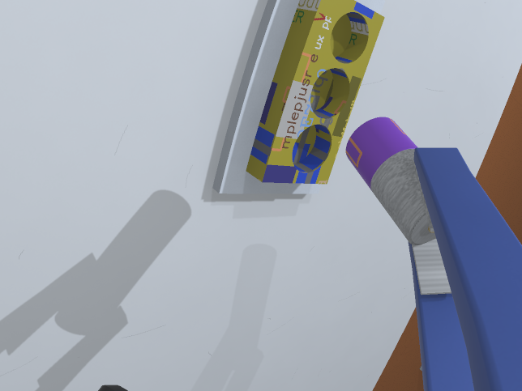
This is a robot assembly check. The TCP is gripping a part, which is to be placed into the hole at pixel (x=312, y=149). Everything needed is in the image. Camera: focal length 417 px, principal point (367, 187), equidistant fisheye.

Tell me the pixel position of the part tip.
(371, 140)
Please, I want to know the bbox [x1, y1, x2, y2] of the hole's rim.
[292, 124, 331, 172]
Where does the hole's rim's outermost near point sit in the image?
(295, 141)
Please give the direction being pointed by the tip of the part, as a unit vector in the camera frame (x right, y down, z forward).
[-0.49, -0.67, 0.56]
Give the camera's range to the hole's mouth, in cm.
22.3 cm
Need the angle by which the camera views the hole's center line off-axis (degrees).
47°
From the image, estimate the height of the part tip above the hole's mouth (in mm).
44.0 mm
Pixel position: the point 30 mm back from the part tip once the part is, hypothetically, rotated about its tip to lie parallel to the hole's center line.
(426, 166)
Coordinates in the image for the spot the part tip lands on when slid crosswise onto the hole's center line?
(373, 181)
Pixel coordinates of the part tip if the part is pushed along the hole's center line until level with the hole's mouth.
(307, 111)
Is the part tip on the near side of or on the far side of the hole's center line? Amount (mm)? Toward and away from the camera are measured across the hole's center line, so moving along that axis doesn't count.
near side, 15.6 mm
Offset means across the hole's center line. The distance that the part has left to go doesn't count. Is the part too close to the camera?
Yes.
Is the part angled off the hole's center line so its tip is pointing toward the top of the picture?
yes
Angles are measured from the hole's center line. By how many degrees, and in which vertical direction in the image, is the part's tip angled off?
20° up
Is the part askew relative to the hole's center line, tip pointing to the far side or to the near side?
far side
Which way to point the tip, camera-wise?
Toward the camera.
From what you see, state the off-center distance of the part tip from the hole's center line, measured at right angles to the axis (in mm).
22.6 mm
